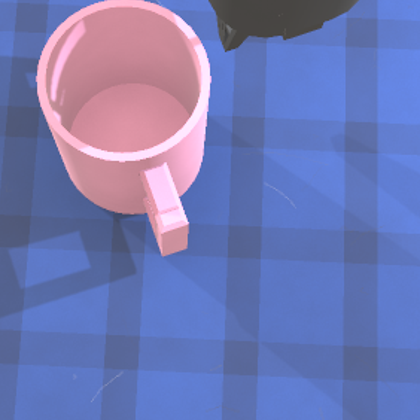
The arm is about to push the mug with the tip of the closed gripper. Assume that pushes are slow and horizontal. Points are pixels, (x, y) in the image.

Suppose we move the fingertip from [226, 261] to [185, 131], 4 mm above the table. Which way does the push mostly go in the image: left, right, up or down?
up

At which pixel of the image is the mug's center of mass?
[134, 132]

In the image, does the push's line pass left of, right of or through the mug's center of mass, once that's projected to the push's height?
Right of it

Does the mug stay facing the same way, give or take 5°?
No.
